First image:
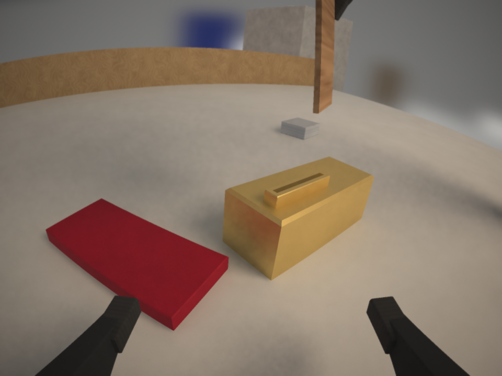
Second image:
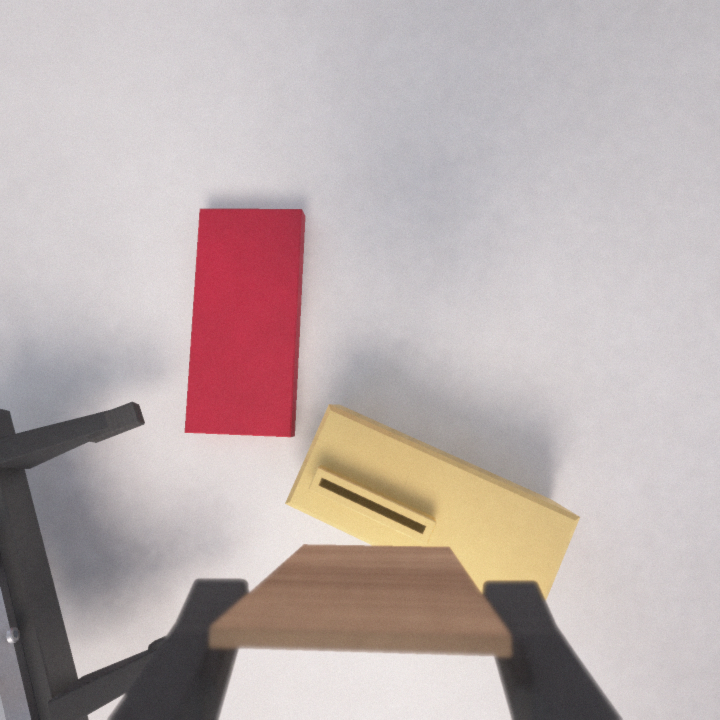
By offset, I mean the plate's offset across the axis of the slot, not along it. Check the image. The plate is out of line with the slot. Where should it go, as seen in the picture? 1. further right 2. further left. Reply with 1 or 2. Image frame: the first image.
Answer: 2
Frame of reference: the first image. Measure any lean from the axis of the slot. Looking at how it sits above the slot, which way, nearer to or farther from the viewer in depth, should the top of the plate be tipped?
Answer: Toward the viewer
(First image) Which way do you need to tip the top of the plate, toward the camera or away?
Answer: toward
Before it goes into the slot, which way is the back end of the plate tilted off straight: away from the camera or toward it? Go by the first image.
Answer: The back end is tilted 2° away from the camera.
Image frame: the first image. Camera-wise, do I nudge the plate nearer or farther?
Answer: nearer
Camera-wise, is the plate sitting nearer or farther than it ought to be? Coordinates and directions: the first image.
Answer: farther
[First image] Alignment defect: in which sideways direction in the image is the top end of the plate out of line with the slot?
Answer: Left
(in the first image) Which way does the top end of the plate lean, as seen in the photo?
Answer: Left
